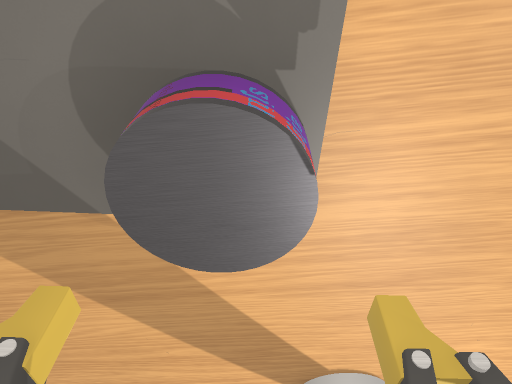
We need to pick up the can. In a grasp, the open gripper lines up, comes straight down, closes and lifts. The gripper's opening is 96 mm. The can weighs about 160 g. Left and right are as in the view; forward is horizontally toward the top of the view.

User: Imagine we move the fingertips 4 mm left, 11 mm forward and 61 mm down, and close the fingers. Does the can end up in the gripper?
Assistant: Yes.

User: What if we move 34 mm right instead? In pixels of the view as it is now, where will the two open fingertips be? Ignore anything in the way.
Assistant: (179, 300) and (476, 308)

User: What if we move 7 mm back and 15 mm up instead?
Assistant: (61, 355) and (378, 364)

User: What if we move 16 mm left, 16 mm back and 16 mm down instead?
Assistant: (65, 288) and (309, 295)

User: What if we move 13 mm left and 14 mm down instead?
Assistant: (59, 264) and (325, 271)
